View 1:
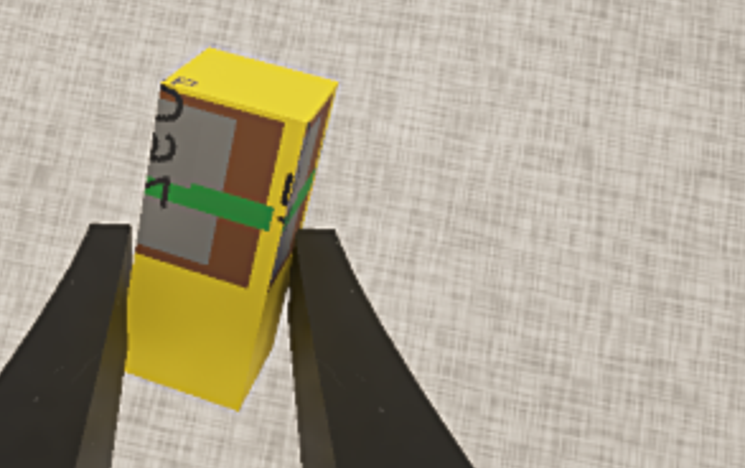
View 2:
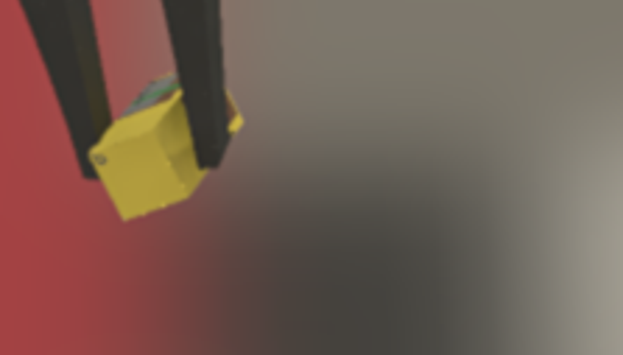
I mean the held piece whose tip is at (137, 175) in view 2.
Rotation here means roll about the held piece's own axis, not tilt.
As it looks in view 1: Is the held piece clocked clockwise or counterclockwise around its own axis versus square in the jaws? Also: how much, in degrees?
Clockwise, 18°
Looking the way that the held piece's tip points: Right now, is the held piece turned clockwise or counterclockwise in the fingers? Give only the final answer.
Clockwise
